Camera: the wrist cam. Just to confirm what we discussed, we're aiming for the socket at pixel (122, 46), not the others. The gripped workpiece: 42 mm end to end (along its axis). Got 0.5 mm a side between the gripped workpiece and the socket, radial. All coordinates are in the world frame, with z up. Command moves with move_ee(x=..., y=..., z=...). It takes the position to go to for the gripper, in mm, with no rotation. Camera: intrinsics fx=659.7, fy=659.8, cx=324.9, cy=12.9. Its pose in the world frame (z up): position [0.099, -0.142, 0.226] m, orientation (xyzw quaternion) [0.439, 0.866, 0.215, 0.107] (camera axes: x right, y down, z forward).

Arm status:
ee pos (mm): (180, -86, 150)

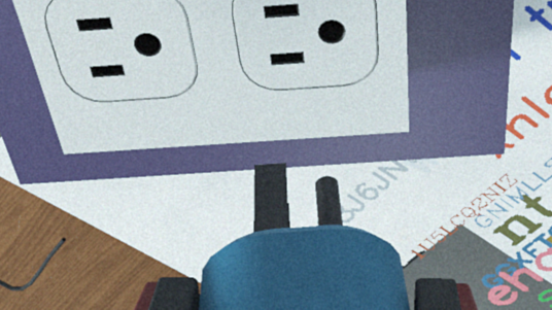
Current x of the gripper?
180 mm
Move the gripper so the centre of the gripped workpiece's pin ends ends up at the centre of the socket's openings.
move_ee(x=193, y=-128, z=120)
